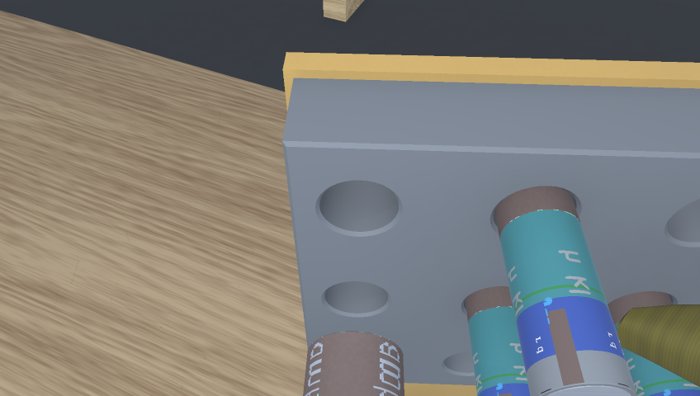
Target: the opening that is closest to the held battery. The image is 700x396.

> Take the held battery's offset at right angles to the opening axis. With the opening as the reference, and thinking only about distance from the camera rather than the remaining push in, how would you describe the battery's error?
Closer to the camera than the target
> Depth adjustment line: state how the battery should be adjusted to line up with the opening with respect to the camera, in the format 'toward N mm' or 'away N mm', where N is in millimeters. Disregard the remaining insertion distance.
away 2.3 mm
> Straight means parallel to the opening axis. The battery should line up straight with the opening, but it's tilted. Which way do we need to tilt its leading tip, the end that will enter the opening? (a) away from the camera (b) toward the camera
b
